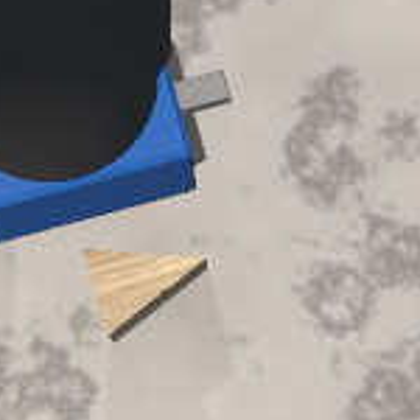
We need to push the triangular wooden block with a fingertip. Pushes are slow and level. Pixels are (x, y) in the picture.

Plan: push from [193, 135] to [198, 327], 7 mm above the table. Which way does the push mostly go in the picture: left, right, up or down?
down

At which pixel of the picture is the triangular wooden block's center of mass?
[134, 285]

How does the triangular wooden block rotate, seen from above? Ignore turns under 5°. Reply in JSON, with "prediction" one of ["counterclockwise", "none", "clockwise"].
{"prediction": "clockwise"}
